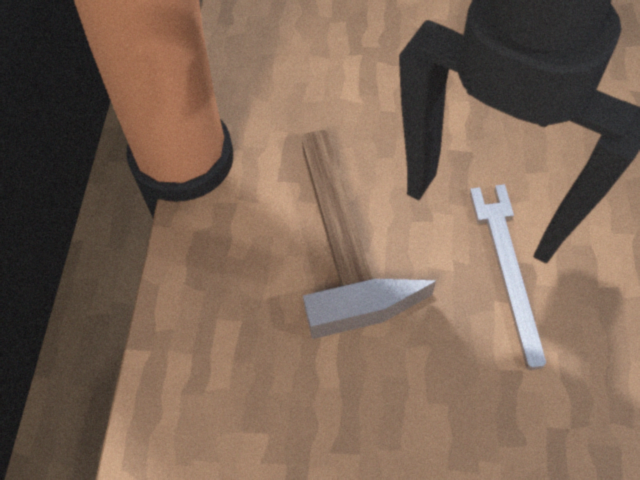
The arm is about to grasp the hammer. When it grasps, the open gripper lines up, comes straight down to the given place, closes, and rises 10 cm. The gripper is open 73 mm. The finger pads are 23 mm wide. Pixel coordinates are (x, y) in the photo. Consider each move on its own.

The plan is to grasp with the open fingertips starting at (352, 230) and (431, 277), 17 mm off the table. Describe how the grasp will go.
A finger hits the hammer on the way in.

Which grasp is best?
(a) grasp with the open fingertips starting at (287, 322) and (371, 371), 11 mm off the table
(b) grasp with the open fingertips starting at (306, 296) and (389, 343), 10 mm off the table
(b)

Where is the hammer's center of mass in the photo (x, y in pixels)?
(356, 296)
